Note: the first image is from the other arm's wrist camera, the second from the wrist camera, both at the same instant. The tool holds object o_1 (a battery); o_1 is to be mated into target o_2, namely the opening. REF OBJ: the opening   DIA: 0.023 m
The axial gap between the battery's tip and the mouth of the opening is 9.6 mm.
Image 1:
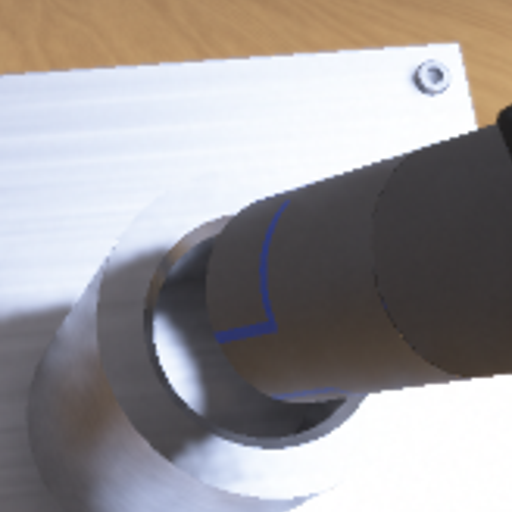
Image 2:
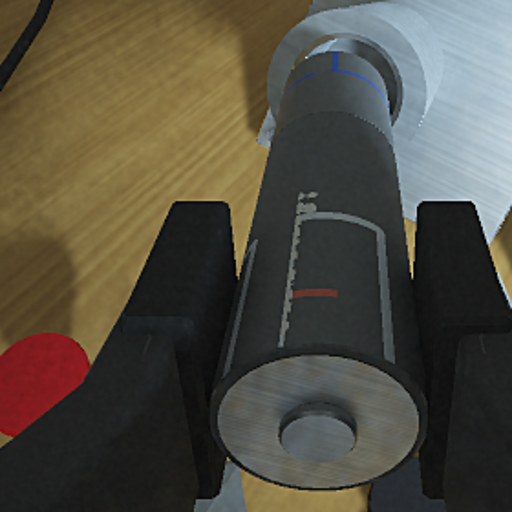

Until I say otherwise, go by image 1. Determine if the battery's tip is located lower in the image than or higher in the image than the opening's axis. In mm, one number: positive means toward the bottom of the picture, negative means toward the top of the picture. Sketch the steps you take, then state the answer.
Tip at (292, 298), opening at (263, 328)
Gap along the axis ≈ 9.6 mm
Pushed straight in, it lands at (265, 323)
Its miss has a component of 5.1 px toward the top of the picture
Scale that way ≈ 9.21 px/mm
Offset = 5.1 / 9.21 = 0.6 mm
Final answer: -0.6
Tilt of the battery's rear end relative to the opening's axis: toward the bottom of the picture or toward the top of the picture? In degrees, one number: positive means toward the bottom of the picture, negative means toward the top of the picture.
6
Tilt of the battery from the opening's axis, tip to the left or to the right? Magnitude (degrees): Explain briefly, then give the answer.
Tip at (292, 298)
20 mm back along its center line: (423, 268)
If it were straight, that would be at (357, 238)
The difference has a component of 69.1 px to the right
At about 10.76 px/mm, that's 69.1 / 10.76 = 6.4 mm
Its rear end leans asin(6.4 / 20) = 19° that way, so its tip points to the left
Final answer: Left, 19 deg
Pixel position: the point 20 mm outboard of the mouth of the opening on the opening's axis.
(322, 274)
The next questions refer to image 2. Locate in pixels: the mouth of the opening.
(344, 91)
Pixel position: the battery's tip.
(335, 98)
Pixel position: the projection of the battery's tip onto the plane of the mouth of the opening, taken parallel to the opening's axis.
(346, 90)
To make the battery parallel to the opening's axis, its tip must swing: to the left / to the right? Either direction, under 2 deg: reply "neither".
Right
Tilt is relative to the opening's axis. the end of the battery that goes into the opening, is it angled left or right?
left
